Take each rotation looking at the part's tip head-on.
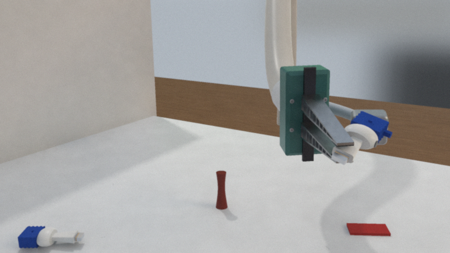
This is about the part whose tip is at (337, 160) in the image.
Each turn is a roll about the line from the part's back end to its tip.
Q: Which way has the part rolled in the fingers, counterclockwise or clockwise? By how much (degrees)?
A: Clockwise, 15.5 degrees
